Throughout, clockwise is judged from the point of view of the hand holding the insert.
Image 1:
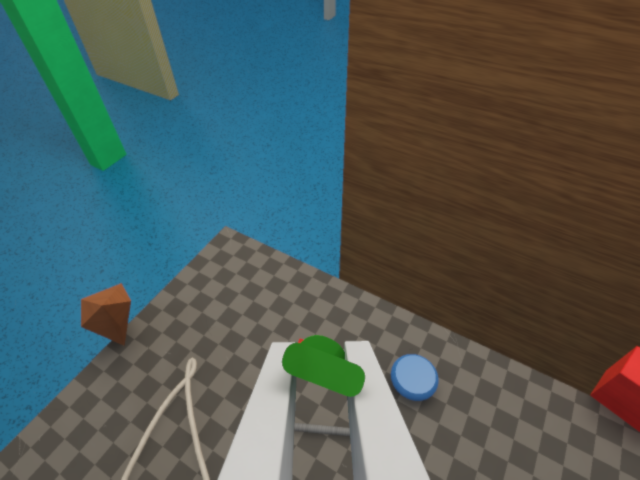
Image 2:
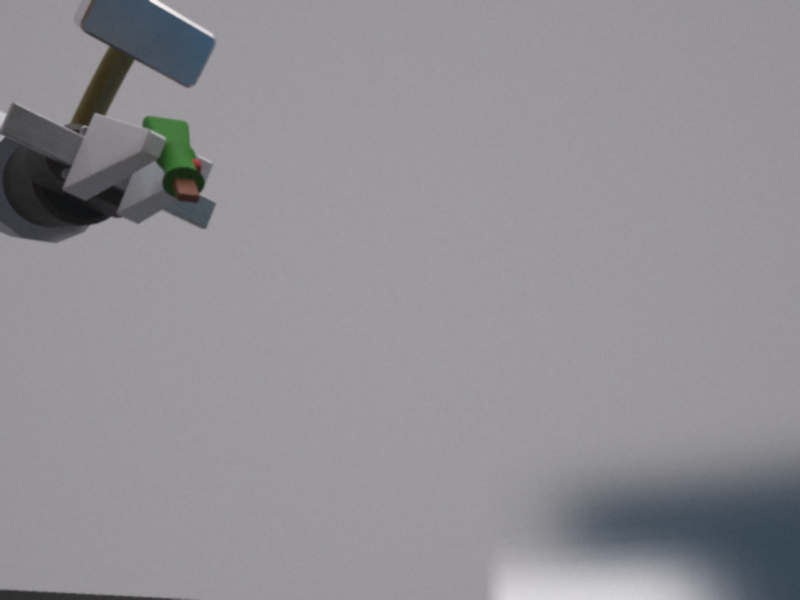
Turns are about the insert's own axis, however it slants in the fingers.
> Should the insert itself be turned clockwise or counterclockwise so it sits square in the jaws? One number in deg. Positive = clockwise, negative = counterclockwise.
-20.8

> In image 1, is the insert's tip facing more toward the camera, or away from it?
away
